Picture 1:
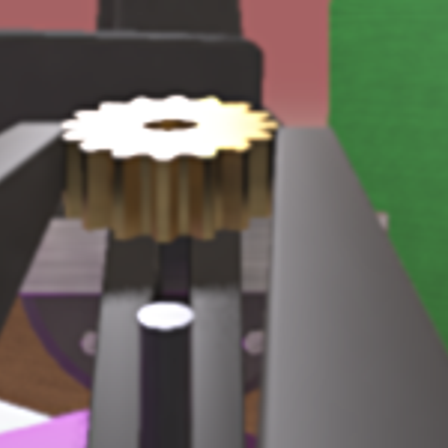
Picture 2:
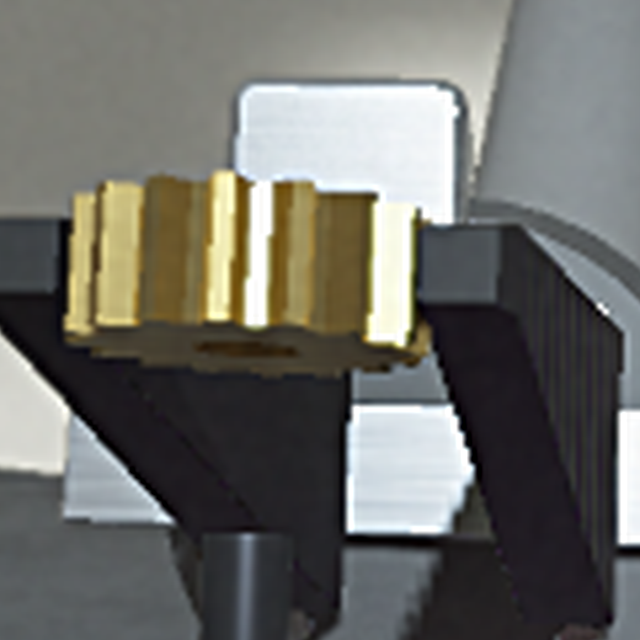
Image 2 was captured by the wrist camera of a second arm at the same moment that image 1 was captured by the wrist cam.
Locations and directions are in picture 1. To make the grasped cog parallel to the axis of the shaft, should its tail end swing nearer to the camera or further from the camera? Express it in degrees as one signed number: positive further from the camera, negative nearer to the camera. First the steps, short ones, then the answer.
Leading end at [170, 202]
10 mm back along its center line: [170, 104]
If it were straight, that would be at [172, 103]
The difference has a component of 0.6 px nearer to the camera
At about 2.25 px/mm, that's 0.6 / 2.25 = 0.3 mm
Its tail end leans asin(0.3 / 10) = 2° that way, so its leading end points further from the camera
Answer: 2
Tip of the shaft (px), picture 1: [166, 315]
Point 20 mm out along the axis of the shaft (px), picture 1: [169, 113]
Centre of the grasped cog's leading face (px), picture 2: [246, 349]
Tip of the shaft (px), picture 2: [247, 534]
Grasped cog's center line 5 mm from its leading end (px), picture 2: [251, 265]
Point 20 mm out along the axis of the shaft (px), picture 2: [259, 197]
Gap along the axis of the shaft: 10.6 mm
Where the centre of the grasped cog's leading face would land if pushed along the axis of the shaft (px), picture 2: [240, 533]
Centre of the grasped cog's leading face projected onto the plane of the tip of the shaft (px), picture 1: [169, 307]
